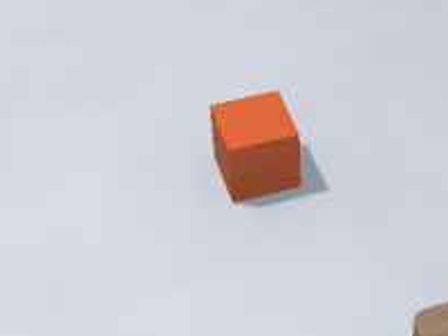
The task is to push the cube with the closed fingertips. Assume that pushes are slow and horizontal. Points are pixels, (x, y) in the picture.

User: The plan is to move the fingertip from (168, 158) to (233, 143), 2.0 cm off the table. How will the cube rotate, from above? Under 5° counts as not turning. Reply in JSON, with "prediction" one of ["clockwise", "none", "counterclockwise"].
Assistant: {"prediction": "counterclockwise"}
